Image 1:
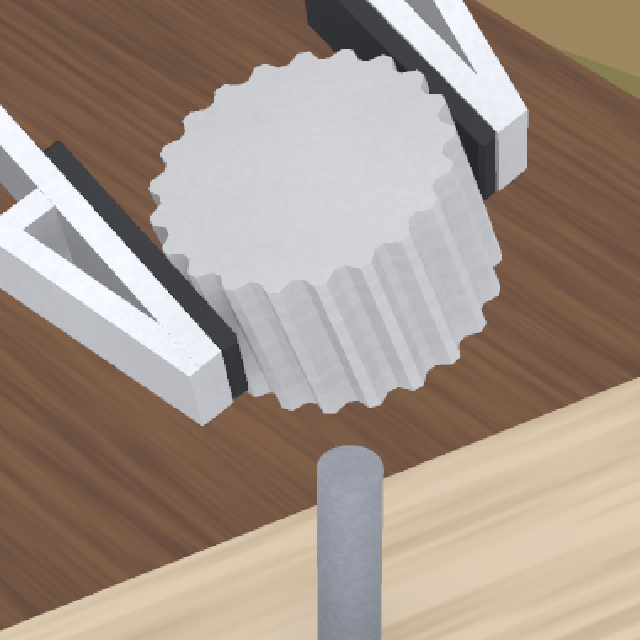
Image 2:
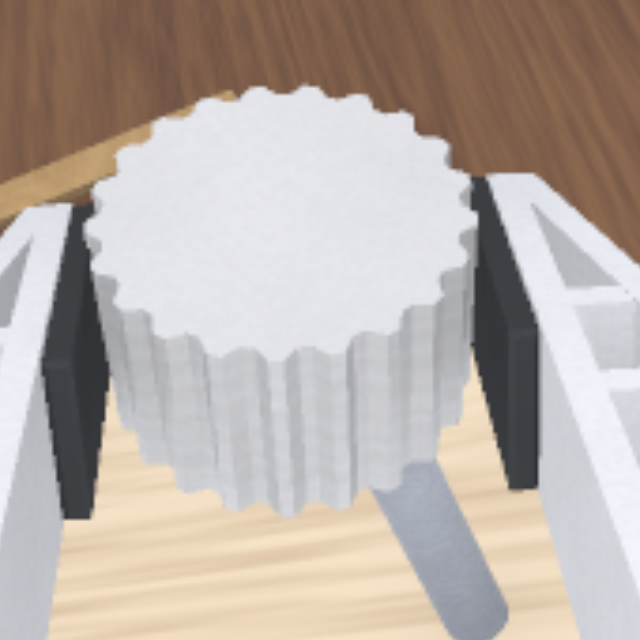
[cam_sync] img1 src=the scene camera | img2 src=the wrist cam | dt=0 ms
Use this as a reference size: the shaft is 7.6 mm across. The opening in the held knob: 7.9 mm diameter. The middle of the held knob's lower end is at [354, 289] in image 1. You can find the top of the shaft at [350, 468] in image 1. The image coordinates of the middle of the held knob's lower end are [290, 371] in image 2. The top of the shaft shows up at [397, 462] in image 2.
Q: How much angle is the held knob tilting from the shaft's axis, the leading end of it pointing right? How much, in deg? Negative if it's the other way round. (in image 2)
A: -16.1

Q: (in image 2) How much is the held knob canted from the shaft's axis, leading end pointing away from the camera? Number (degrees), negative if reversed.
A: +8.2

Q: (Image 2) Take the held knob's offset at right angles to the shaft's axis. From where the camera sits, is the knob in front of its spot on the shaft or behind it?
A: in front

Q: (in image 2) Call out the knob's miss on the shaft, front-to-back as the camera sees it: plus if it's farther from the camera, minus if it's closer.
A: -3.3 mm
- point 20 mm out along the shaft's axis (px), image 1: [350, 339]
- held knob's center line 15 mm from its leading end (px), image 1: [315, 202]
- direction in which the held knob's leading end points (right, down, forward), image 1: [0.26, 0.63, 0.73]
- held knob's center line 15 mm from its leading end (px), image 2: [283, 260]
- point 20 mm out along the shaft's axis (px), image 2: [333, 338]
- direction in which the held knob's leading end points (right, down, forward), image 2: [0.06, 0.68, 0.73]
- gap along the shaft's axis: 21.9 mm
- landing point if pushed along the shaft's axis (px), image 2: [365, 506]
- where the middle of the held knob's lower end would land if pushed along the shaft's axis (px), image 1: [353, 431]
